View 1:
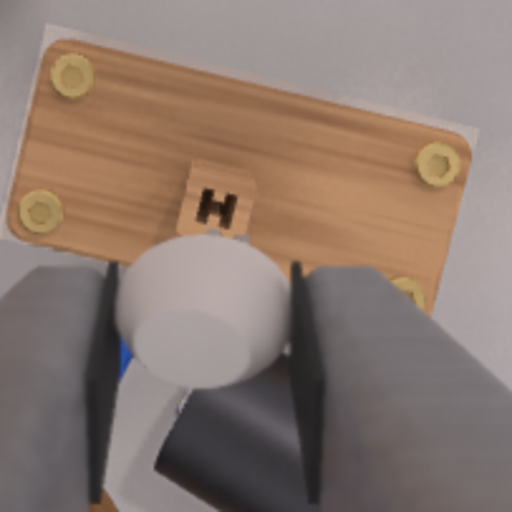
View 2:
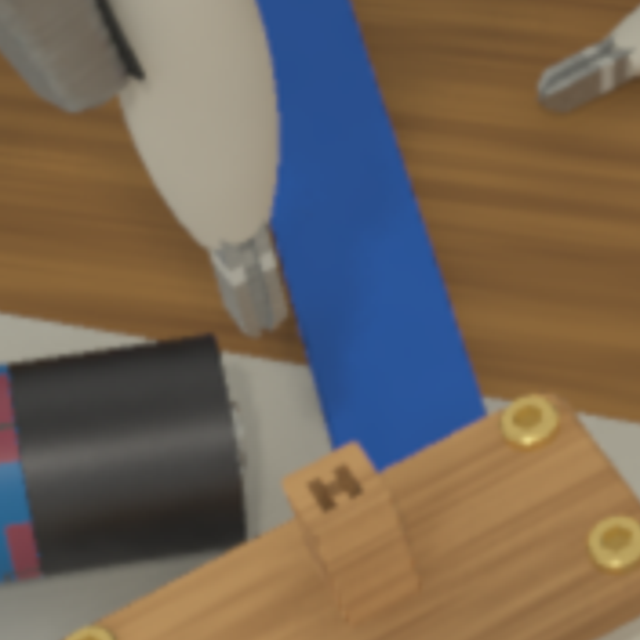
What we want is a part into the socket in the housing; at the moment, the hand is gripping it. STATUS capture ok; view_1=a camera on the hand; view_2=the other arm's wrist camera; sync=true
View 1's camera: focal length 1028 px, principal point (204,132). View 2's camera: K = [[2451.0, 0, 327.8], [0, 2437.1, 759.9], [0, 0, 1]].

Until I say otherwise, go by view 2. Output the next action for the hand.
Tilt the part's rear end 4° to the left, pivoting on its tip. Twist it 3° clockwise, as seen from its rear end. Move the part 1.2 mm to the right and 0.9 mm toward the viewer. Then guide it straight in.

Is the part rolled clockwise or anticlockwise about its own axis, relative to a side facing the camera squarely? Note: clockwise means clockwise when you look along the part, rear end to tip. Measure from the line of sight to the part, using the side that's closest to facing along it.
Anticlockwise

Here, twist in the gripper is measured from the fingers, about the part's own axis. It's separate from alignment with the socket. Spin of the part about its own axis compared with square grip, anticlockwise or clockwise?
Clockwise
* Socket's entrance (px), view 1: (216,208)
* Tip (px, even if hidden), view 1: (225,250)
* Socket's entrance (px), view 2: (335,488)
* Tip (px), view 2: (260,325)
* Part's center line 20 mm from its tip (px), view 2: (221,178)
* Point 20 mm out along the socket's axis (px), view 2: (288,365)
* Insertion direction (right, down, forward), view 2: [0.23, 0.52, 0.82]
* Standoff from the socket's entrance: 25.7 mm
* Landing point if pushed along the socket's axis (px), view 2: (322,486)
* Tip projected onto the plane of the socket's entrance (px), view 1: (222,218)

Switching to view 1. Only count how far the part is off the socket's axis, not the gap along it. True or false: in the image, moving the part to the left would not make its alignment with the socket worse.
True

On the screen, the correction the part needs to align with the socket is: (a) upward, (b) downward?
(a) upward
